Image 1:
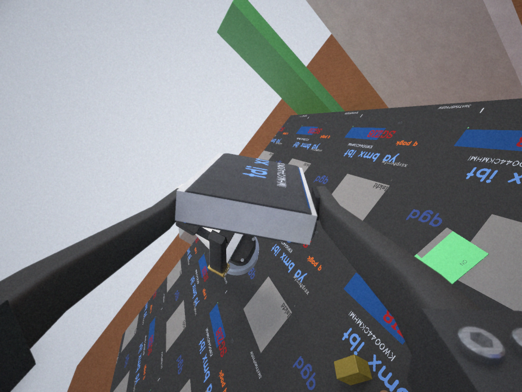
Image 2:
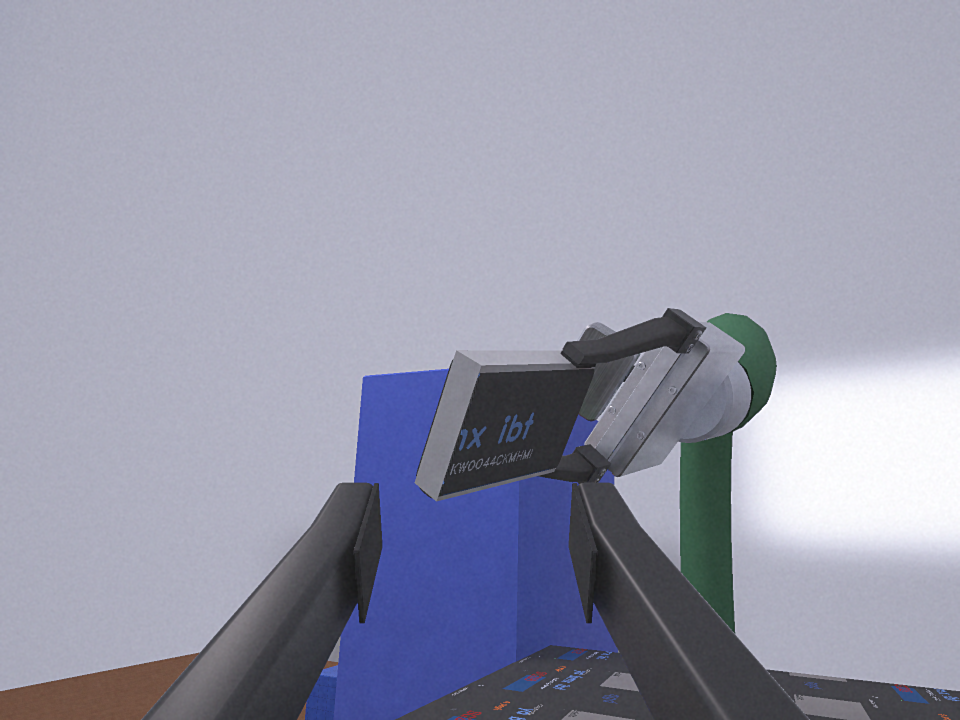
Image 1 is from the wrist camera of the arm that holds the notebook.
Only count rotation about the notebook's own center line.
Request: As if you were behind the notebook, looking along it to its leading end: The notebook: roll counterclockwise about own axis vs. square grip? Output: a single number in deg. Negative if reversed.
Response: -12

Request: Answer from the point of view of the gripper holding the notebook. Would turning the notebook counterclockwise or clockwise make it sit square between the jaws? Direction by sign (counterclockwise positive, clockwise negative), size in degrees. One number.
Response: 12

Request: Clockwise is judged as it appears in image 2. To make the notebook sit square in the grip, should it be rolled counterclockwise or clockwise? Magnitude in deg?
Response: Clockwise, 12°

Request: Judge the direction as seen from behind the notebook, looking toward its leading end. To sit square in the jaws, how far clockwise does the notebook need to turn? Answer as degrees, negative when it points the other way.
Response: -12
